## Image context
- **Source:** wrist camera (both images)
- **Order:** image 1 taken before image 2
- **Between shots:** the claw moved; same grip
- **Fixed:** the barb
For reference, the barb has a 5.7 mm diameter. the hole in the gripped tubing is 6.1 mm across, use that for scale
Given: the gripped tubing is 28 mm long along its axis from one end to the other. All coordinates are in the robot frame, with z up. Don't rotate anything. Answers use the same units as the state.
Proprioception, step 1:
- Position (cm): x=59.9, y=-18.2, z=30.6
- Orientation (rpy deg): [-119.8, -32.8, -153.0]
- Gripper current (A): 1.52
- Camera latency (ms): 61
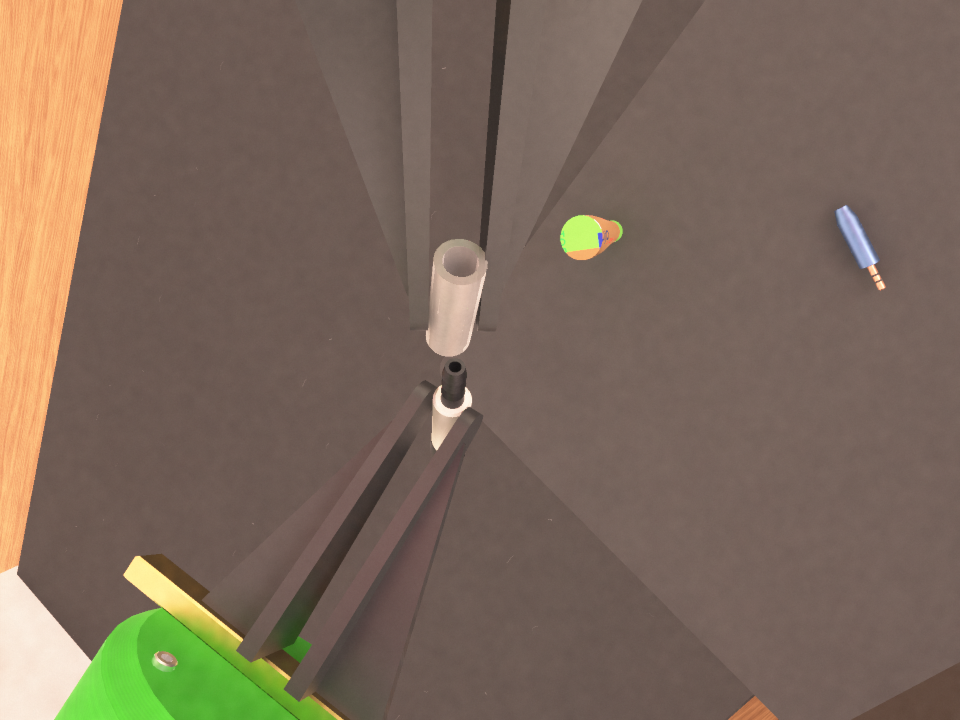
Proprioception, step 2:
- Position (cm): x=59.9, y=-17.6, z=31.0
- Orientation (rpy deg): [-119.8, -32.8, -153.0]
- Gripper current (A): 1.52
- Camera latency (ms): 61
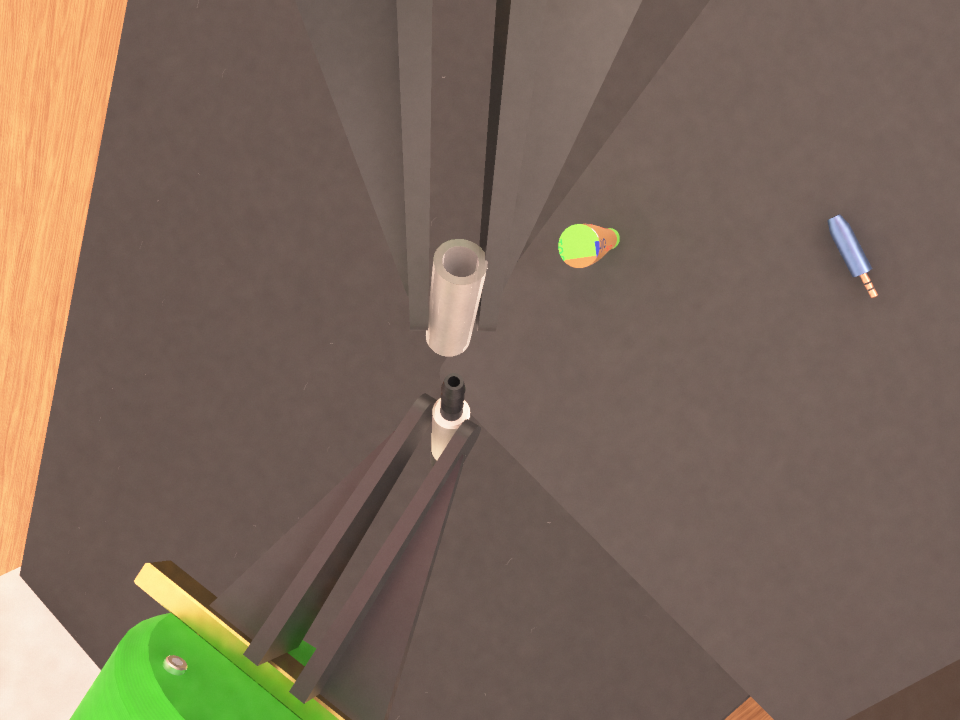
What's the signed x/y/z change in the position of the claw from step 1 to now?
x=0.0, y=0.6, z=0.4

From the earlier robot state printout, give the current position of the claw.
x=59.9, y=-17.6, z=31.0

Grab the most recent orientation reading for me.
[-119.8, -32.8, -153.0]

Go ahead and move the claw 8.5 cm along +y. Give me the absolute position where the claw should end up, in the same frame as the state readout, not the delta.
x=59.9, y=-9.1, z=31.0
